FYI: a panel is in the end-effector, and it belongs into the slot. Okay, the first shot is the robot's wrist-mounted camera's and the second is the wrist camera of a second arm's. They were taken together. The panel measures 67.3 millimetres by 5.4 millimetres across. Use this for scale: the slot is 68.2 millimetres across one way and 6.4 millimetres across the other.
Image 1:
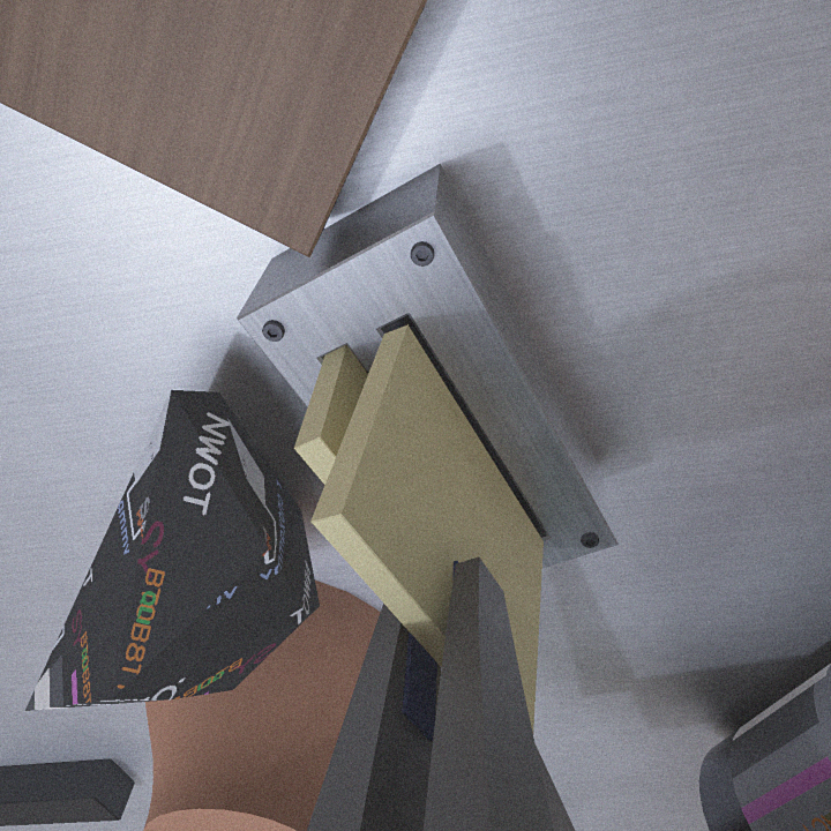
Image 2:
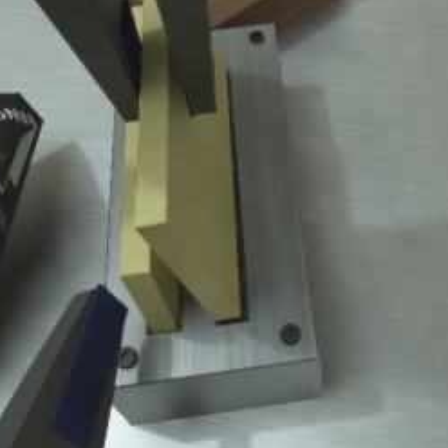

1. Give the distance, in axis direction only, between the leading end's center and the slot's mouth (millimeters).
1

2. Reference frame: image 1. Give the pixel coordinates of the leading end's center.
(472, 448)

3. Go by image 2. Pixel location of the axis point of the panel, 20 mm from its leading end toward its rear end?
(197, 135)

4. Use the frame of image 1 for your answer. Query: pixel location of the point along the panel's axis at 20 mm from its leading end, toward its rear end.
(460, 518)

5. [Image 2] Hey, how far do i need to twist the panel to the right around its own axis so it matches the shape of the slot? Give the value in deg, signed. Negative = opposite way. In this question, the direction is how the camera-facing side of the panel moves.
1

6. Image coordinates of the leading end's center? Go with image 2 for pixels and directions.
(221, 178)

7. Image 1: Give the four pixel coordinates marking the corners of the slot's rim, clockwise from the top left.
(380, 329), (407, 316), (548, 537), (524, 545)

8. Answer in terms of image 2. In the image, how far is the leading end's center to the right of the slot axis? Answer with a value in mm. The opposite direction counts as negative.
0

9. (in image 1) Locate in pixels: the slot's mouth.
(473, 445)

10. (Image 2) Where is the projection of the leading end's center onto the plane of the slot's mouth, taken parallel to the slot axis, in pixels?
(222, 180)

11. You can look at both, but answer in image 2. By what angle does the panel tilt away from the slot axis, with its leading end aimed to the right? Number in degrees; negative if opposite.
9

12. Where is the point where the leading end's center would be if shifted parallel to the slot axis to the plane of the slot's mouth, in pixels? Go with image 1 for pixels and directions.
(472, 445)

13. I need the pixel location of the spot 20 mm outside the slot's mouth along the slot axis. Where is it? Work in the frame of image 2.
(212, 134)

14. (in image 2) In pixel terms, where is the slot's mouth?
(222, 180)
